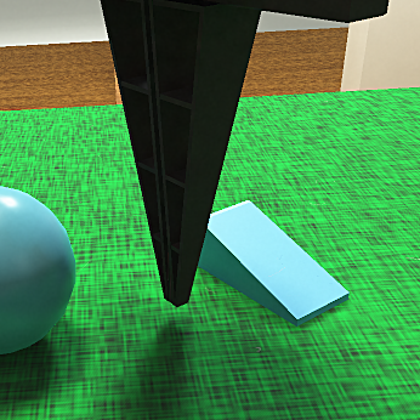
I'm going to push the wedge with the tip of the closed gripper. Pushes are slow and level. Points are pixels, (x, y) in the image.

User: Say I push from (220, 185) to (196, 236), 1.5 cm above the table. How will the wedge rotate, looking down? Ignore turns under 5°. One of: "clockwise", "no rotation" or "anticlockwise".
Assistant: anticlockwise
